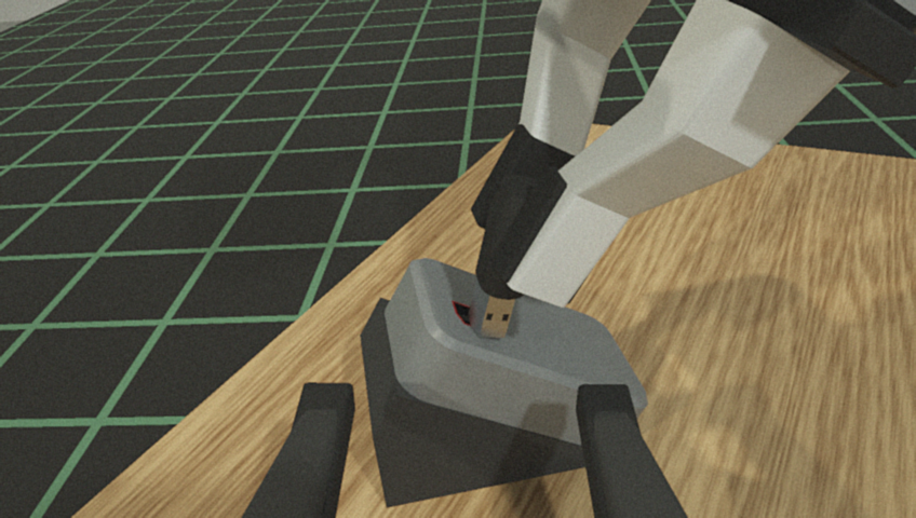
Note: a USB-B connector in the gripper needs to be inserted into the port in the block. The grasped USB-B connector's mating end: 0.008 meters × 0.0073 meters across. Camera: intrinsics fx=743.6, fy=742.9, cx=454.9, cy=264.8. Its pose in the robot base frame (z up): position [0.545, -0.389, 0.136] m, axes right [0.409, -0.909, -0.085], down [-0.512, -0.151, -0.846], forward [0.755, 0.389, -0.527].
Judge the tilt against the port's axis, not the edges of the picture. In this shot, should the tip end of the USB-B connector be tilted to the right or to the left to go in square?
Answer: It should be tilted to the left.
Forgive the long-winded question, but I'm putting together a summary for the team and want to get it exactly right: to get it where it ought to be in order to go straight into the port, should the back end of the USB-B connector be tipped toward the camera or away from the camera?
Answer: Away
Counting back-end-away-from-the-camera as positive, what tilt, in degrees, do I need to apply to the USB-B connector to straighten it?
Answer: 11.7 degrees
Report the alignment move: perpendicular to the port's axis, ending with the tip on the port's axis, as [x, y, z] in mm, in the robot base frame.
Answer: [2.9, 4.1, 1.1]
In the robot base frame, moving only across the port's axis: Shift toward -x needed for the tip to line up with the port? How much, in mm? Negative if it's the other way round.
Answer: -3
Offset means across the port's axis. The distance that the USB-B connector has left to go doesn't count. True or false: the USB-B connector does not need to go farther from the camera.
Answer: False
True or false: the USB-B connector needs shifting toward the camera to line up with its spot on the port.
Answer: False
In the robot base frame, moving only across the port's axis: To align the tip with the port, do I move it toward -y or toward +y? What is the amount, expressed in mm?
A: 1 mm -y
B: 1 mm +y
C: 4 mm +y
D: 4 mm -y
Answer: C
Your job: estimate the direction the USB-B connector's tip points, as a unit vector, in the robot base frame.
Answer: [-0.10, 0.24, -0.97]
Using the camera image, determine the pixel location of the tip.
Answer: (488, 327)
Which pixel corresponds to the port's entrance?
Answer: (473, 317)
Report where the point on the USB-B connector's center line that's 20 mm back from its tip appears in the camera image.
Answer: (508, 250)
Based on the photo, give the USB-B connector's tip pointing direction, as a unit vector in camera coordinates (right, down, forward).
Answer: [-0.18, 0.83, 0.53]
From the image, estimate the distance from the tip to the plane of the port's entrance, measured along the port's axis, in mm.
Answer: 1
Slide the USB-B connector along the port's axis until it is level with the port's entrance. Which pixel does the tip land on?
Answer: (485, 332)
